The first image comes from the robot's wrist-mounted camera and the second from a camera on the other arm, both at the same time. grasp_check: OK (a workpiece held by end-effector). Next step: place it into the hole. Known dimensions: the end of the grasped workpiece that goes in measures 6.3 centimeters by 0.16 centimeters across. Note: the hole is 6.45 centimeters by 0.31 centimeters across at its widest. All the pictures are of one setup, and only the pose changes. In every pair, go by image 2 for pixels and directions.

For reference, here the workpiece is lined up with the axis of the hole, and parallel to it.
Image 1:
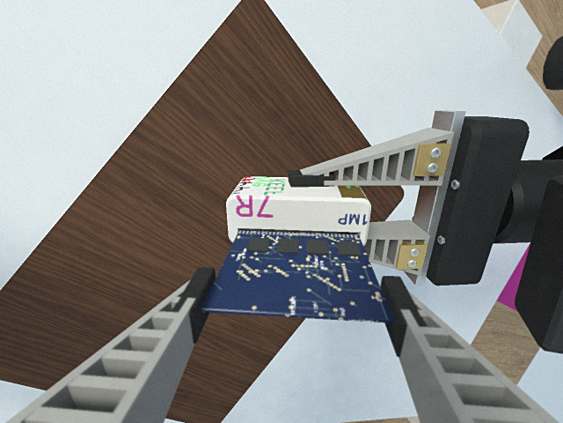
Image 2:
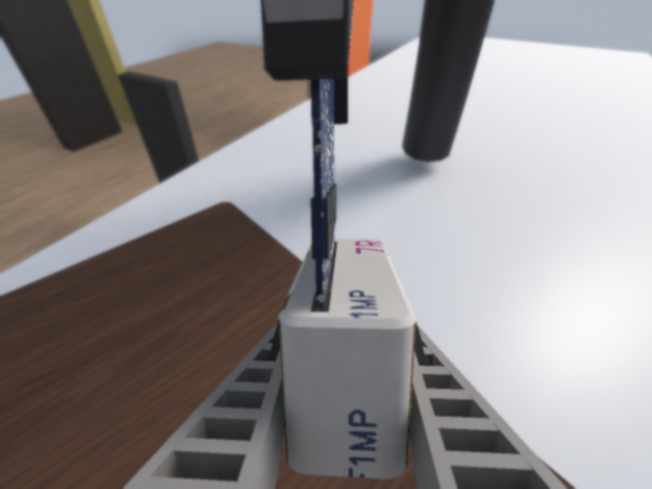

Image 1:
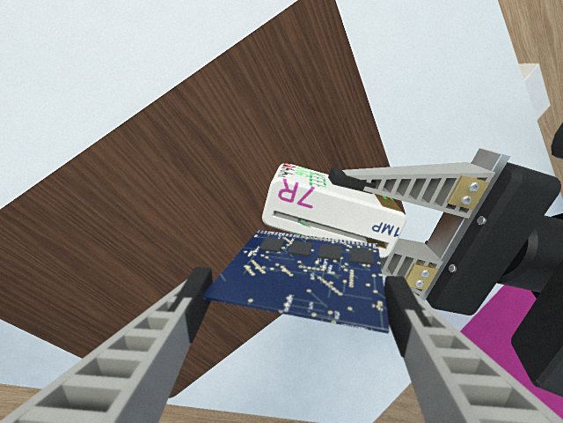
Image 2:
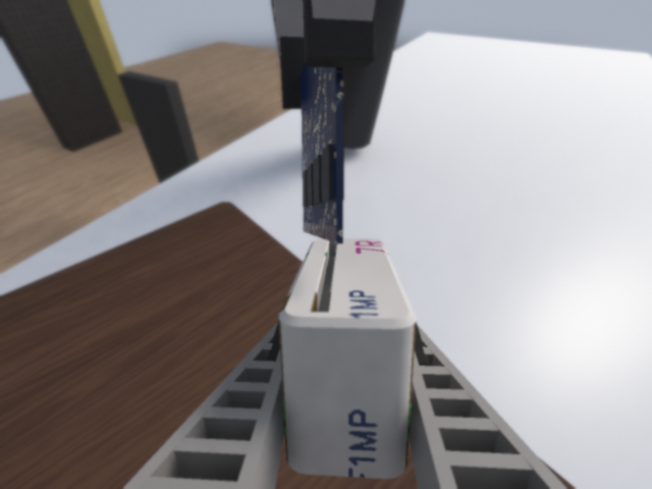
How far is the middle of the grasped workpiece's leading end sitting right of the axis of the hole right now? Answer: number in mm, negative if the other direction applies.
-3.2
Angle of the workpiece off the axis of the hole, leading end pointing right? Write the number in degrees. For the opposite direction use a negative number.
-0.3
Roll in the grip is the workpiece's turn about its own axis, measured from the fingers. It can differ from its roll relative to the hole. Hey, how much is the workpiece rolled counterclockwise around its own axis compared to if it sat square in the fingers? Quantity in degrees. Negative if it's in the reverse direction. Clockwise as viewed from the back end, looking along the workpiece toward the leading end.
-0.2
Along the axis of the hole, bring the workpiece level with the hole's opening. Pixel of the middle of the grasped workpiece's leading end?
[318, 258]
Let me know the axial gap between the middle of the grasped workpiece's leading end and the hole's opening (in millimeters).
7.3 mm

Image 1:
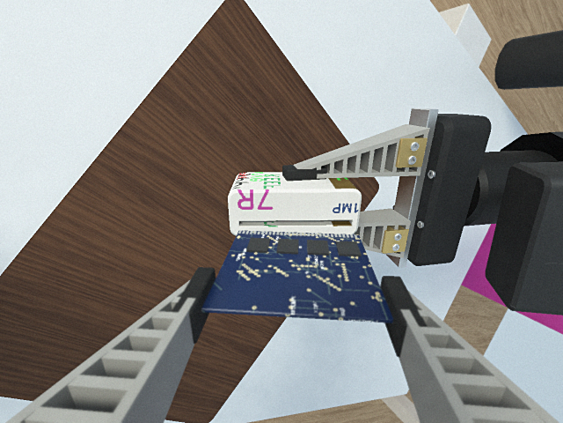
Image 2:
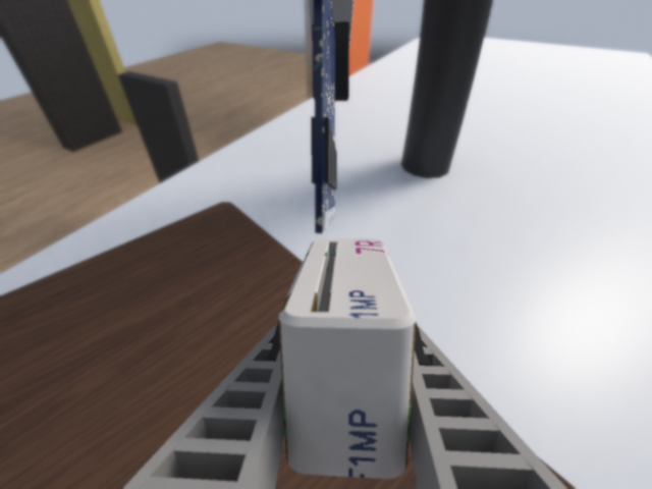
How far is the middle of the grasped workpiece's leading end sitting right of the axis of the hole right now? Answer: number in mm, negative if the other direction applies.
0.1
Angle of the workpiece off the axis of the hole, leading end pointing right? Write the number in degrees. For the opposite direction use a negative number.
-0.6
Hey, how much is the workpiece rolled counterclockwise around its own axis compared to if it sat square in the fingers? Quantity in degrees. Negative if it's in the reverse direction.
0.0
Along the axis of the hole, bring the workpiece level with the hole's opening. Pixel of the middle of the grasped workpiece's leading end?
[328, 265]
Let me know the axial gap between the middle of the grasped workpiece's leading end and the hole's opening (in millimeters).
13.1 mm

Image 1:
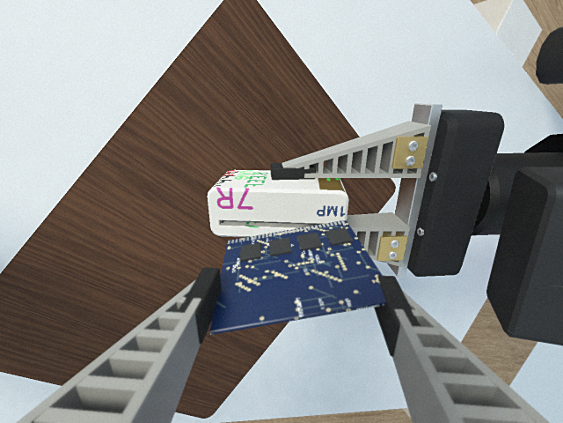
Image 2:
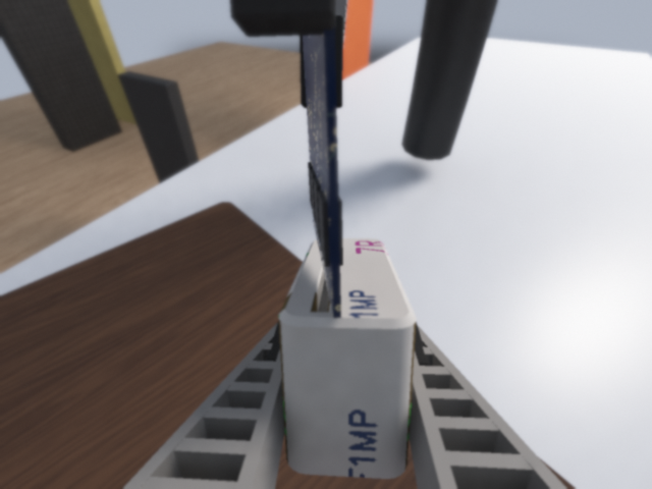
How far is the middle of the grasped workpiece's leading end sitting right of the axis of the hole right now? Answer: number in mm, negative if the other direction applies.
-1.6
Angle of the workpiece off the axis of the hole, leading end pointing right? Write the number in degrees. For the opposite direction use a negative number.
1.4
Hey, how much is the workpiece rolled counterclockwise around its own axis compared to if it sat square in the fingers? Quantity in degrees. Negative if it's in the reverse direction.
9.2
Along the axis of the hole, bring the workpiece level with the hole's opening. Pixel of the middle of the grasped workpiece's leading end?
[323, 270]
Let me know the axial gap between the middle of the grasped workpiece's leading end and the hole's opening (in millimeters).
4.5 mm
